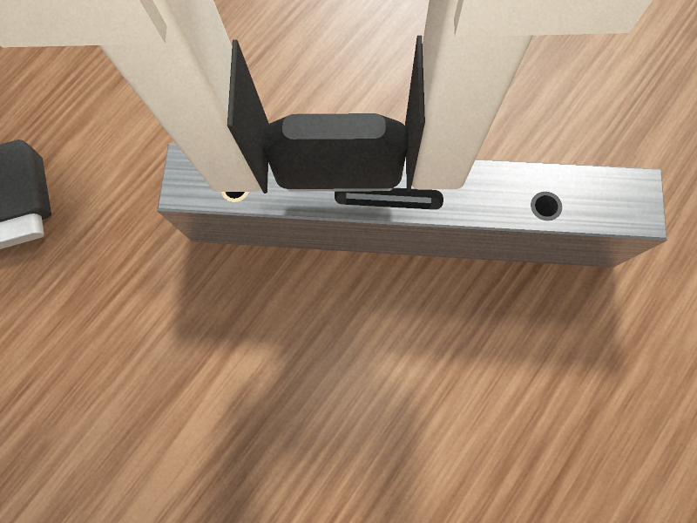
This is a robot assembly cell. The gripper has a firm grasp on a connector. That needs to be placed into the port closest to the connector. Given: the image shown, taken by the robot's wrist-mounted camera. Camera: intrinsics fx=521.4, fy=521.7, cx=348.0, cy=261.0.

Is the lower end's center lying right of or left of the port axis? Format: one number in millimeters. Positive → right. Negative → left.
-15.3

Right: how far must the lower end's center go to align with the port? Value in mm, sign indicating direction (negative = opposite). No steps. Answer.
15.3

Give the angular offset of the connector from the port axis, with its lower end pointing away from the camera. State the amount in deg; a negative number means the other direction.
-0.5
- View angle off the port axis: 21.3°

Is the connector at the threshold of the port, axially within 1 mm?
No
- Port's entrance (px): (388, 197)

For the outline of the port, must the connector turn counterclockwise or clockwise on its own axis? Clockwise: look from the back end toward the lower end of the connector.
Clockwise
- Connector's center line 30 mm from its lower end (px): (334, 134)
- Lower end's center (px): (339, 182)
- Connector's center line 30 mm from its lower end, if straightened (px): (333, 135)
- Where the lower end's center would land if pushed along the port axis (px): (340, 191)
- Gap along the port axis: 7.1 mm

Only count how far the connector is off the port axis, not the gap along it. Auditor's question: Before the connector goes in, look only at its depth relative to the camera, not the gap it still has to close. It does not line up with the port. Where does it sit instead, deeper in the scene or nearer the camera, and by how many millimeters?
Deeper in the scene, 2.1 mm
